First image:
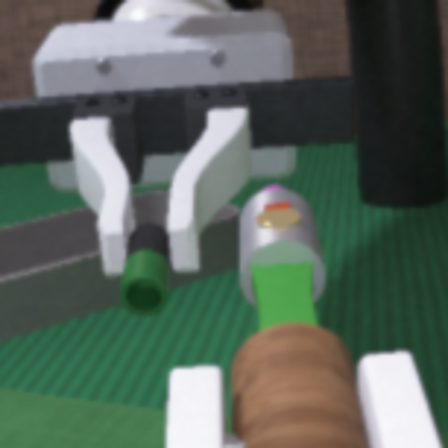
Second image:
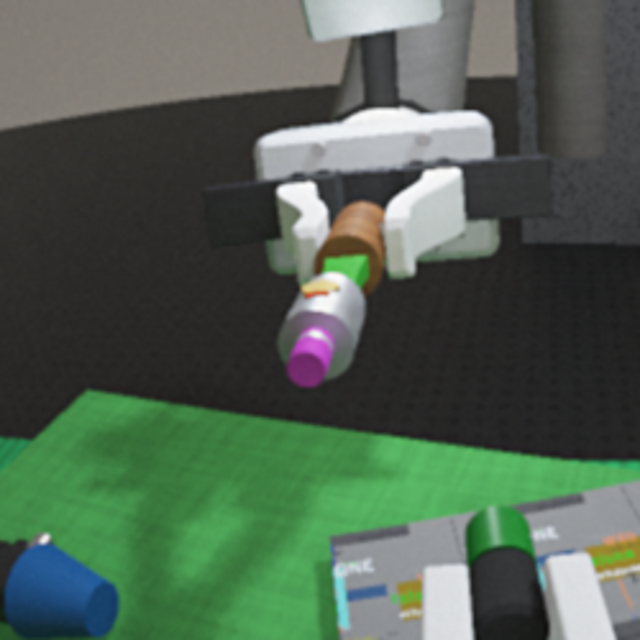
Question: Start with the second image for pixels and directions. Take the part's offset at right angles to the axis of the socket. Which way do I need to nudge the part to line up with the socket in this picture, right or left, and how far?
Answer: Right, 30.2 mm
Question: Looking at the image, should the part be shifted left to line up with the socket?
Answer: No
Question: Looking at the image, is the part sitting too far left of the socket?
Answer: Yes
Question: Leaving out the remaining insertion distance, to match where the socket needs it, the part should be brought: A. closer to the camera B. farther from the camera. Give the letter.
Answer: B
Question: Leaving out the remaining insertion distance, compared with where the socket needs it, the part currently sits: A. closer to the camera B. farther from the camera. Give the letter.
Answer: A
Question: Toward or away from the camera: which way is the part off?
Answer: Toward the camera
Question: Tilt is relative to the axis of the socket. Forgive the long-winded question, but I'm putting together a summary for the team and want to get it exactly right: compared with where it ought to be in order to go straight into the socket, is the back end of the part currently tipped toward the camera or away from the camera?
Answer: Toward
